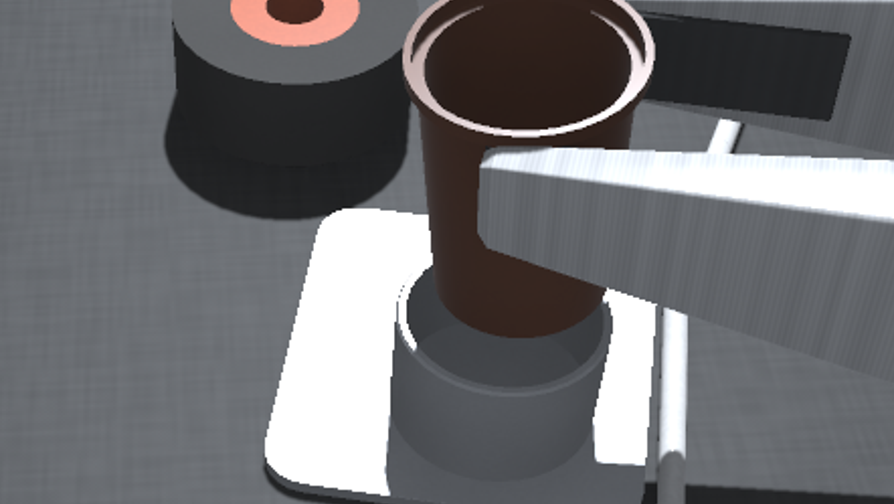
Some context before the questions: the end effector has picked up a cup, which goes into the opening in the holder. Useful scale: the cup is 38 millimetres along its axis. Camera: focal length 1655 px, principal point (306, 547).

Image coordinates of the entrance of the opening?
(504, 314)
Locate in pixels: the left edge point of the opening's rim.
(406, 300)
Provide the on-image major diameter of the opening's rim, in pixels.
199
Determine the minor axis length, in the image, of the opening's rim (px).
140
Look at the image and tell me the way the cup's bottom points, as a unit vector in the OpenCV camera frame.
[0.09, 0.57, 0.81]
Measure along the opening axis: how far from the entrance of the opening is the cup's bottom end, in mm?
2.9 mm
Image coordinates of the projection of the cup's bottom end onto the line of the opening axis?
(506, 298)
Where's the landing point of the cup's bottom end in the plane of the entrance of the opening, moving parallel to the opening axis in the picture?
(518, 288)
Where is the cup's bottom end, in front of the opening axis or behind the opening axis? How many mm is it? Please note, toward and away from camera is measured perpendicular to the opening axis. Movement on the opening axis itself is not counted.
5.4 mm behind
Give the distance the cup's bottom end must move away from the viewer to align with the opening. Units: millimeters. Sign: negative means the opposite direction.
-5.4
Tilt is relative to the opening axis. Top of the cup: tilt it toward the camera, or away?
Away
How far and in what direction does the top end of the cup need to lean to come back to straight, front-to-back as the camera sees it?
3° away from the camera
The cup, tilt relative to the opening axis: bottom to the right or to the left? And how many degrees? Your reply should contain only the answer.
5 degrees right
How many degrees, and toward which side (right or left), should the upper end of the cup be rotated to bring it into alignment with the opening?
5° to the right
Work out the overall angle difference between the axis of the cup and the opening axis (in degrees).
6
